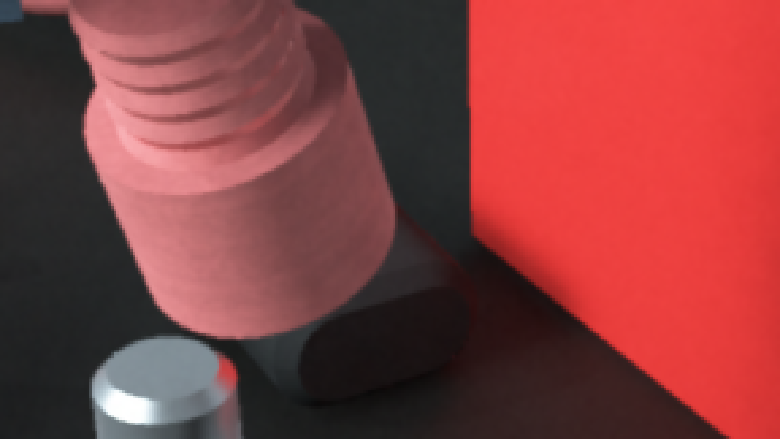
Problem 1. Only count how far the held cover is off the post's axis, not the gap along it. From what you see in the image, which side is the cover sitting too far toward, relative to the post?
The right

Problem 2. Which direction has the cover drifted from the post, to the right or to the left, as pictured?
It has drifted to the right.

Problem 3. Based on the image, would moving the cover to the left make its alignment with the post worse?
No

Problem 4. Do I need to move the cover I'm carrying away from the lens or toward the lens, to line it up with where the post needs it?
I need to move it toward the lens.

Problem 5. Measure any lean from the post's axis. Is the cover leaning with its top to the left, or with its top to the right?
Top to the left

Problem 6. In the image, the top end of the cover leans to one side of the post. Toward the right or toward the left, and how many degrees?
Toward the left, 12.9°

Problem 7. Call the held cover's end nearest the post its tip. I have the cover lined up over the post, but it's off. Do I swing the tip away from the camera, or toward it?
Toward the camera.
